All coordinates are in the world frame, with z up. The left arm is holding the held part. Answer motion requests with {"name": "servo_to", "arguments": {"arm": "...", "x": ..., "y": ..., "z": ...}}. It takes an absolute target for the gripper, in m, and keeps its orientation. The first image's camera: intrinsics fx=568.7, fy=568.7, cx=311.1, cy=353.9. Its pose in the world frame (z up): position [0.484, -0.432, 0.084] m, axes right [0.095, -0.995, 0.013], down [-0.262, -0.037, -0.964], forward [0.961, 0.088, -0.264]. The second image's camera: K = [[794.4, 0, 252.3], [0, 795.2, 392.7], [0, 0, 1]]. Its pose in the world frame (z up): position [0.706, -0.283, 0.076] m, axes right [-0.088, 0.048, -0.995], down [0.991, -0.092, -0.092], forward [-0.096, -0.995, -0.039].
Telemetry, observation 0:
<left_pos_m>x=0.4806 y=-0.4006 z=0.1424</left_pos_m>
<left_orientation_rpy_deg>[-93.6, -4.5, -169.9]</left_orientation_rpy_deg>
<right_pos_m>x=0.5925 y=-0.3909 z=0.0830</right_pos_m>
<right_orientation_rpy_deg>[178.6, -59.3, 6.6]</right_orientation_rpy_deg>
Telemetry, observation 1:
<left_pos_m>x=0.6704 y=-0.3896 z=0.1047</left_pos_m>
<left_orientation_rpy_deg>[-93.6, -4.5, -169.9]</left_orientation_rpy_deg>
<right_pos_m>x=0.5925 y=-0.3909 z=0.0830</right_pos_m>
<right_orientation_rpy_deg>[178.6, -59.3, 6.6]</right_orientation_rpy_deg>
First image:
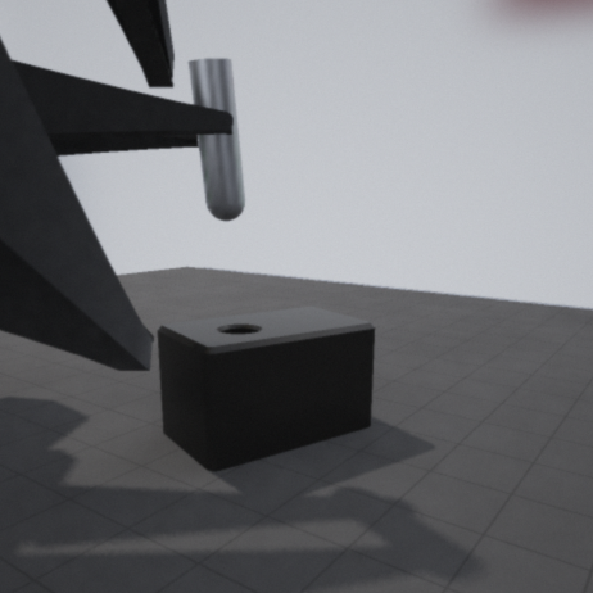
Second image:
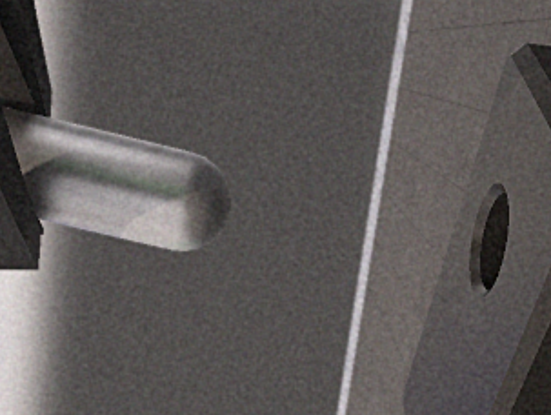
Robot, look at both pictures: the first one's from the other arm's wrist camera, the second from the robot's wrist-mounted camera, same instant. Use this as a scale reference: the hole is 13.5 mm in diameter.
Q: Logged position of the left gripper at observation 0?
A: x=0.4806 y=-0.4006 z=0.1424
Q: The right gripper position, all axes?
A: x=0.5925 y=-0.3909 z=0.0830
